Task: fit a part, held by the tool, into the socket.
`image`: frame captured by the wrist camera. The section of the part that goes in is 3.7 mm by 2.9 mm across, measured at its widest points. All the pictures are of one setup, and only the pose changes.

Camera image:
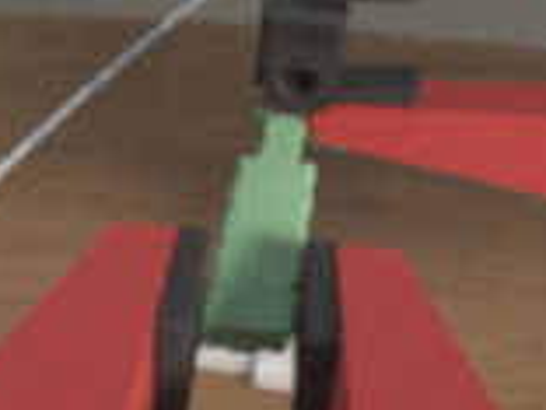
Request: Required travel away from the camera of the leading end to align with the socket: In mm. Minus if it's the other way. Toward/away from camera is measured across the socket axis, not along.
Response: -1.0
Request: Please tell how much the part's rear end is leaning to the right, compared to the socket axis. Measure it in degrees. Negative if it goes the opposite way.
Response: -3
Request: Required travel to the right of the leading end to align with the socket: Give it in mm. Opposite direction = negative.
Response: 0.9
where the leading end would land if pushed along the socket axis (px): [289, 88]

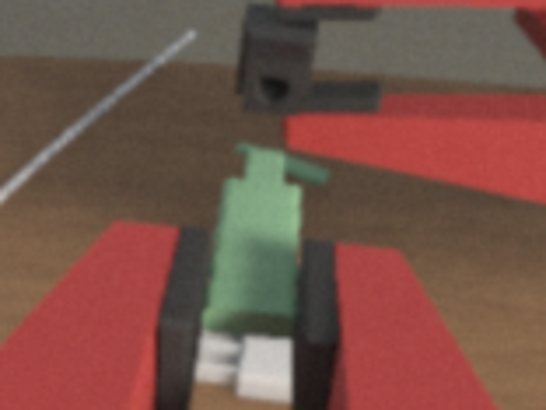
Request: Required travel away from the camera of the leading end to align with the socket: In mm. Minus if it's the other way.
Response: 0.0
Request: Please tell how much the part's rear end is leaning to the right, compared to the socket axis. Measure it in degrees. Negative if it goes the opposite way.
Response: 0
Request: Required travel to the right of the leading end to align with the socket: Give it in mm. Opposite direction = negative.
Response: 0.0
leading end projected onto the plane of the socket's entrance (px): [273, 87]

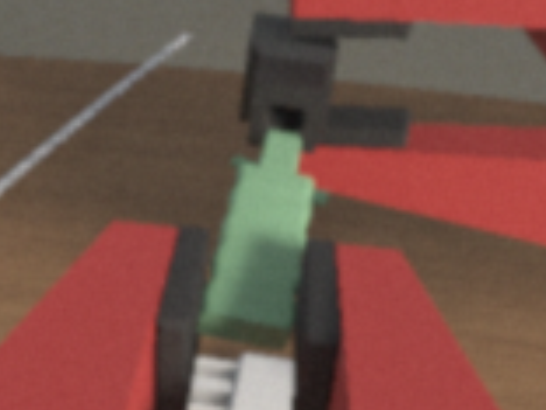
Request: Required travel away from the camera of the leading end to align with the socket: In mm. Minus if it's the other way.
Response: -1.1
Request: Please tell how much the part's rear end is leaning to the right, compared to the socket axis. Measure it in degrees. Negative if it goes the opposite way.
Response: -4
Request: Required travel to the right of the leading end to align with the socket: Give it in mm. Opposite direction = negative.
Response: 0.1
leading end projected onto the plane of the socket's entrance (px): [283, 127]

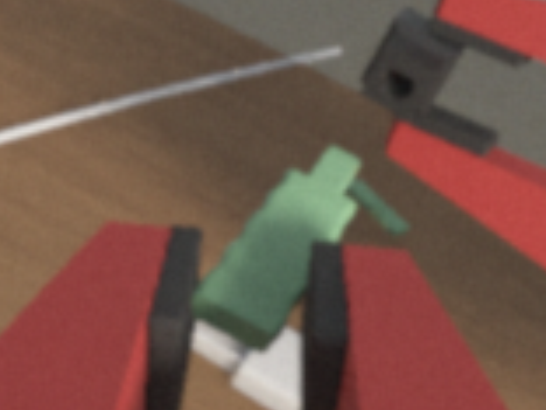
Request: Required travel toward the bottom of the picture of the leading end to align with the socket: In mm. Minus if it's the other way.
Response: -3.2
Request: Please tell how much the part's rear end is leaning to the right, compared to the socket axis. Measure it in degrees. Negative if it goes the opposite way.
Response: -4
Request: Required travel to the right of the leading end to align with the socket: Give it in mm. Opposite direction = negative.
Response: 2.1
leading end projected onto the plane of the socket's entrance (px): [381, 107]

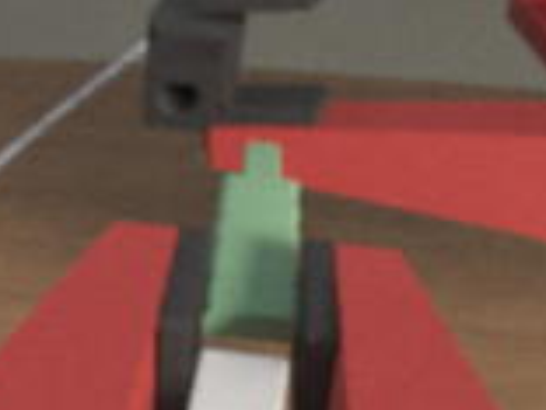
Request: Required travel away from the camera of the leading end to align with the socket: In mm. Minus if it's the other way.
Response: -3.5
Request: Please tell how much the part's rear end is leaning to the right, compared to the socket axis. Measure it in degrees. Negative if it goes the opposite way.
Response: 1
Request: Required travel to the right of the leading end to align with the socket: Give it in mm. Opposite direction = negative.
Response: -9.7
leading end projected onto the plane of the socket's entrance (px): [262, 149]

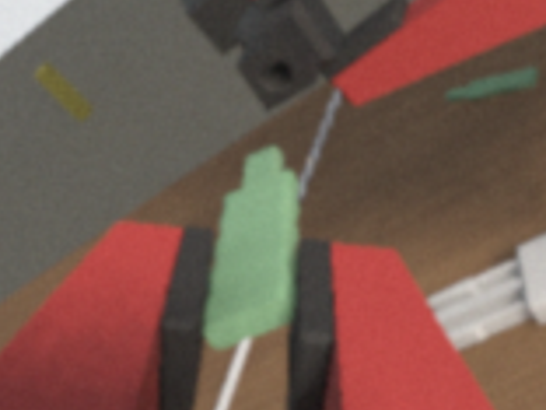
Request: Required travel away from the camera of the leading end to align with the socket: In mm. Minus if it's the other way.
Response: -0.1
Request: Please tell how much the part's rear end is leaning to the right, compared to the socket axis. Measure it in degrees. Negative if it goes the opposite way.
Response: 4
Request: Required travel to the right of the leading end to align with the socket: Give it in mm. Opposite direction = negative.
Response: -1.8
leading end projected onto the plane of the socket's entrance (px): [289, 80]

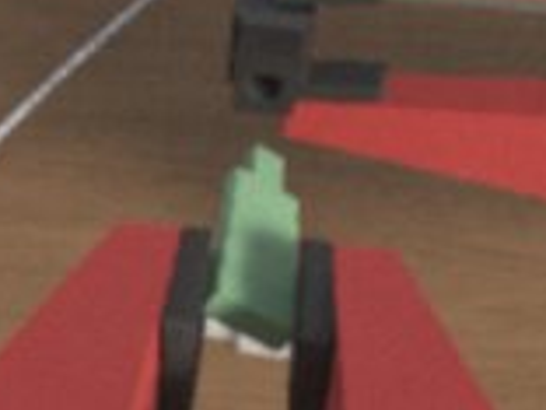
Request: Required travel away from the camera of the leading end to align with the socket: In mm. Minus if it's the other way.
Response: -1.3
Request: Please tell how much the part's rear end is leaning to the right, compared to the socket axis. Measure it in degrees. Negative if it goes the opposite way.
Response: 0
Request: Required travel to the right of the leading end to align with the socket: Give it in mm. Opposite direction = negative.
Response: -1.0
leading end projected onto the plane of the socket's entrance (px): [272, 97]
